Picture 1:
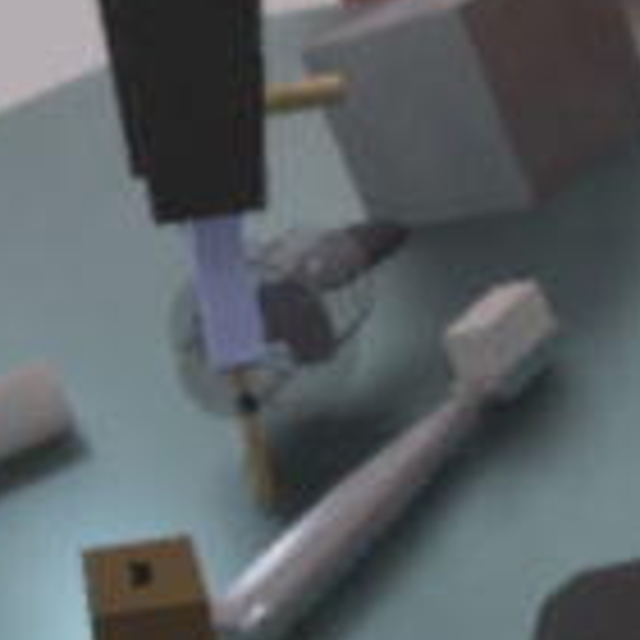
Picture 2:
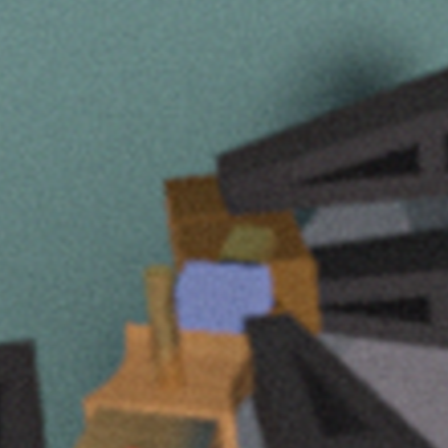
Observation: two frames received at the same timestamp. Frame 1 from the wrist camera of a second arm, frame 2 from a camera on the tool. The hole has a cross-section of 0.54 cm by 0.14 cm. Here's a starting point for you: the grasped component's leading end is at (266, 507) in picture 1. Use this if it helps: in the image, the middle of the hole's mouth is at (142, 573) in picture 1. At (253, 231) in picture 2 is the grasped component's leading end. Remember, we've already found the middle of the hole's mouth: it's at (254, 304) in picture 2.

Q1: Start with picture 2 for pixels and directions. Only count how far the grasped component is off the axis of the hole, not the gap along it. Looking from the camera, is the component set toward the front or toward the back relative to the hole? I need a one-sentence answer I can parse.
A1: It is set toward the front.
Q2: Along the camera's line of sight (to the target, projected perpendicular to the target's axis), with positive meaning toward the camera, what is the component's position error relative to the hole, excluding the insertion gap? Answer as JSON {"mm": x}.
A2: {"mm": 8.7}
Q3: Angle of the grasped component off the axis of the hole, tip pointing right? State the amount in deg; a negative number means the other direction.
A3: 21
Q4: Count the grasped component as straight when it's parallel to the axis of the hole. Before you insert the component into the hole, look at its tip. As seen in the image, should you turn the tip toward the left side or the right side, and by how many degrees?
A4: The left side, 21 degrees
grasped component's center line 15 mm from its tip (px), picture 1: (224, 291)
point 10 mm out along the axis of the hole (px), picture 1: (123, 433)
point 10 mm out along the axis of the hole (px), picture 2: (271, 356)
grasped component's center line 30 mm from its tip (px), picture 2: (165, 418)
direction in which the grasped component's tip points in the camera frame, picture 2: [0.36, -0.25, 0.90]
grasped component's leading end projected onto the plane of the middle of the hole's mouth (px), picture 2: (247, 215)
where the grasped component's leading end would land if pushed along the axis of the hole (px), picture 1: (272, 556)
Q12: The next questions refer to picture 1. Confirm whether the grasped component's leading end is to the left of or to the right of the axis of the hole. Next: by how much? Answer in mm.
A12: right, 8.9 mm
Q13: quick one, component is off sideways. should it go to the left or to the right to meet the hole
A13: to the left
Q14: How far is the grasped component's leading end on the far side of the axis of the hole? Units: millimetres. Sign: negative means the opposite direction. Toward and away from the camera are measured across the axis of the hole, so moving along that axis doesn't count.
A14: 0.5
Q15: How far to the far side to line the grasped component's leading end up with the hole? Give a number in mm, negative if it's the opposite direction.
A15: -0.5
